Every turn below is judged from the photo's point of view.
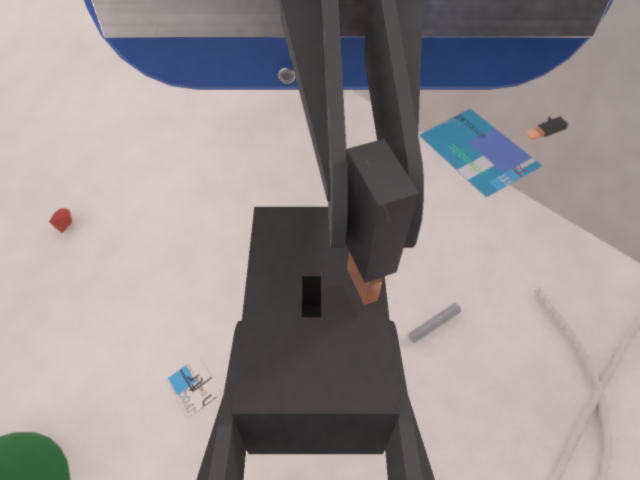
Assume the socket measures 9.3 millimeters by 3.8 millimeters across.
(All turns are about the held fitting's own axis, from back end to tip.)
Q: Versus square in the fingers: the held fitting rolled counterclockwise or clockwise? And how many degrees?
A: counterclockwise, 21°
